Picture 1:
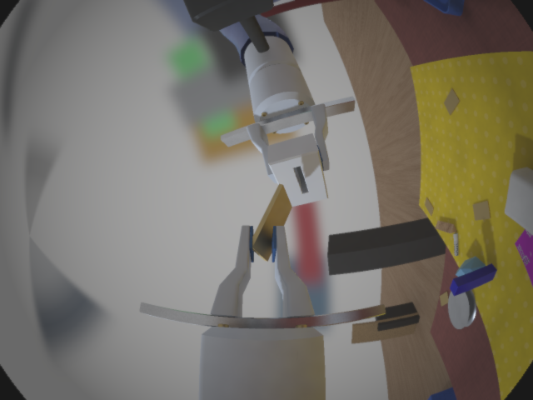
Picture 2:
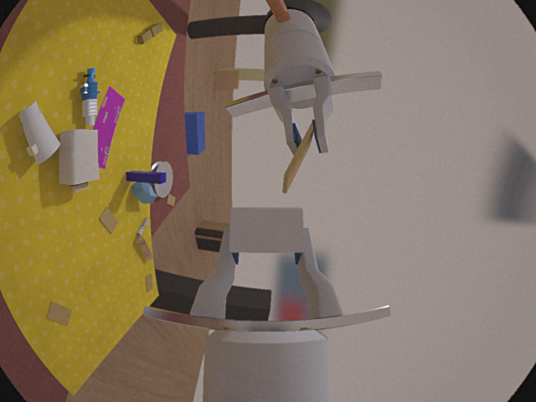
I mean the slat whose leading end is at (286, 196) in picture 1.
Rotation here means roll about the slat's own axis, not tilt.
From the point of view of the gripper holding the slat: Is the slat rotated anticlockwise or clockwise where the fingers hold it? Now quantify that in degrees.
21° anticlockwise
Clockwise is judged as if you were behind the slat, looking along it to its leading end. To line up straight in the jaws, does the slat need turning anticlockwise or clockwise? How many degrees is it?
21° clockwise
